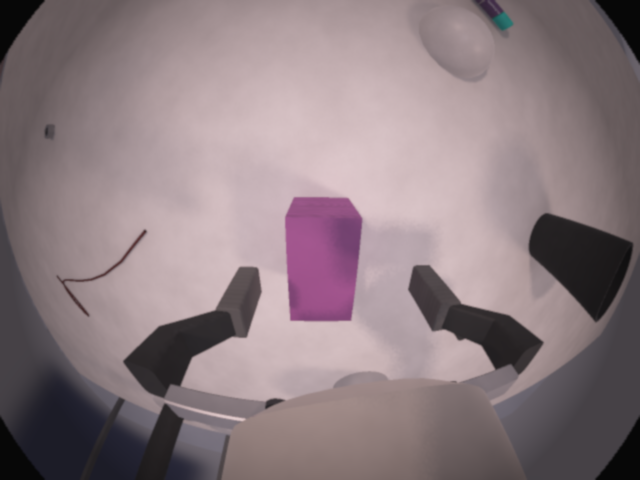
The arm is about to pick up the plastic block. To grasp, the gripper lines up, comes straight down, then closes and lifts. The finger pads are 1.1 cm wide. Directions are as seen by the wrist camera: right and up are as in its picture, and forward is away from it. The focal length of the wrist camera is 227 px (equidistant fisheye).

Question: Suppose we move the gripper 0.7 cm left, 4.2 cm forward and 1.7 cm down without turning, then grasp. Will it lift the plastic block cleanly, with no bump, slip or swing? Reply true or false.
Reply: true
